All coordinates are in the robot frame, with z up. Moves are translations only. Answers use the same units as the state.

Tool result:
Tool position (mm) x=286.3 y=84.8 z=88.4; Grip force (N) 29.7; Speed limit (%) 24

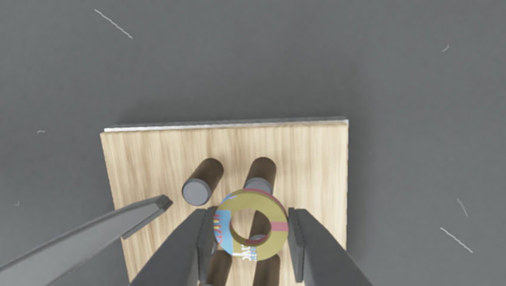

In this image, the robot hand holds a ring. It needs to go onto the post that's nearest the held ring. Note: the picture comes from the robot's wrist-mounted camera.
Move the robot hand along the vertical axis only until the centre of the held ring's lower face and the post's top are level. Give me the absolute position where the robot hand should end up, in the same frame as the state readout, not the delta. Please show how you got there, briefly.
Now at x=286.3 y=84.8 z=88.4
Move by x=0.0 y=0.0 z=-31.2
x: 286.3 + 0.0 = 286.3
y: 84.8 + 0.0 = 84.8
z: 88.4 - 31.2 = 57.2
Answer: x=286.3 y=84.8 z=57.2
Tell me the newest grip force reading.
29.7 N
